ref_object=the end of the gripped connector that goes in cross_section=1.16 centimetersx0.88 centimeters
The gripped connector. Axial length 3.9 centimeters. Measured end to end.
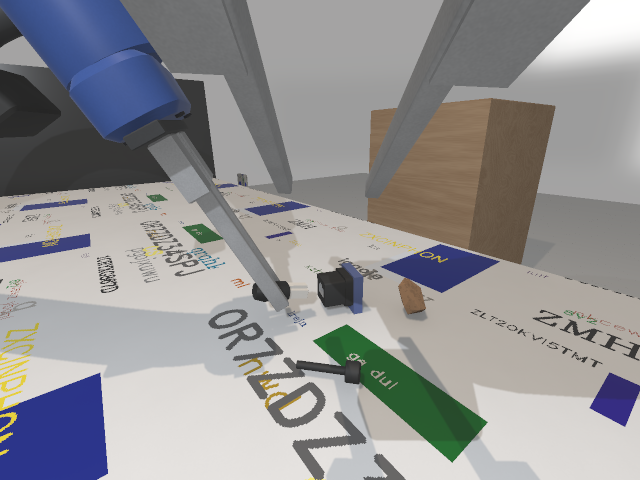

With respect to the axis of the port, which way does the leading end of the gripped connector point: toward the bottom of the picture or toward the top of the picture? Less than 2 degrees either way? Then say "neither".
down

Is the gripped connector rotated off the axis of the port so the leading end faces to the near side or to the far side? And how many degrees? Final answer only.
14 degrees to the far side

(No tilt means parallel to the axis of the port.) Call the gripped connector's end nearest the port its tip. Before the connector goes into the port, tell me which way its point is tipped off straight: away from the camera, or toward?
Away

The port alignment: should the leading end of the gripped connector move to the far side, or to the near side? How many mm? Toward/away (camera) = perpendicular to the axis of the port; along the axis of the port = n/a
Hard to tell from this view: somewhere between 8.0 mm to the near side and 6.0 mm to the far side. A closer look or another angle would help.

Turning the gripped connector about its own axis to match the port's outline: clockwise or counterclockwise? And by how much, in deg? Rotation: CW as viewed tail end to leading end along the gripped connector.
Can't tell exactly from this view: somewhere between 18 degrees clockwise and 12 degrees counterclockwise. I'd look again from closer, or from another side.

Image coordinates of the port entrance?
(321, 290)

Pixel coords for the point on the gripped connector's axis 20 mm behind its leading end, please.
(280, 290)

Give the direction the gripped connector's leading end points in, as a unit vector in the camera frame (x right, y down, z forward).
[0.88, 0.06, 0.46]

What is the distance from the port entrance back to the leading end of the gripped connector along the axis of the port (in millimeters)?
13.0

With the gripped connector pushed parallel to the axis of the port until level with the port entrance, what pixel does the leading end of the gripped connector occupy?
(321, 287)
